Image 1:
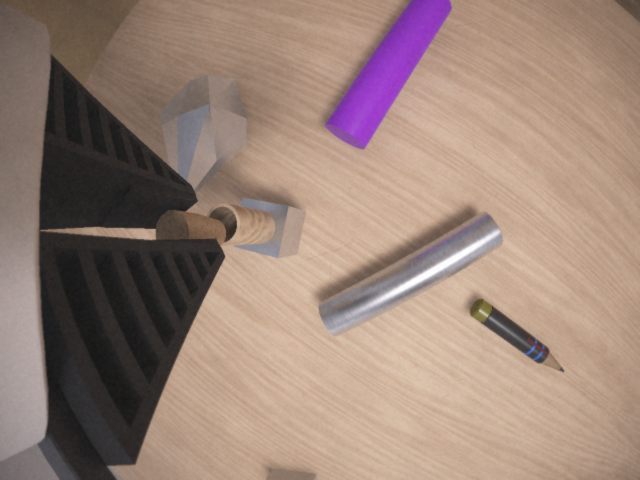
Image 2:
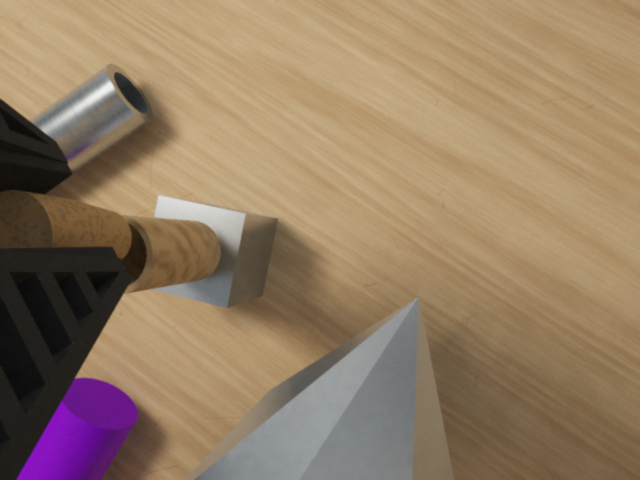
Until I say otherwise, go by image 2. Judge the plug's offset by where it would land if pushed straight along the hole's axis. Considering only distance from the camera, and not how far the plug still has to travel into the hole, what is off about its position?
It is too close to the camera
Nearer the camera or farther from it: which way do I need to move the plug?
Farther from it.
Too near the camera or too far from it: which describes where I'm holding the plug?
Too near the camera.
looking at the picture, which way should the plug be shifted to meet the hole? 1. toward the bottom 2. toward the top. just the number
1
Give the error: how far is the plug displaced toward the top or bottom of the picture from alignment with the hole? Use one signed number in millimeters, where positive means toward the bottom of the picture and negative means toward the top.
-4 mm
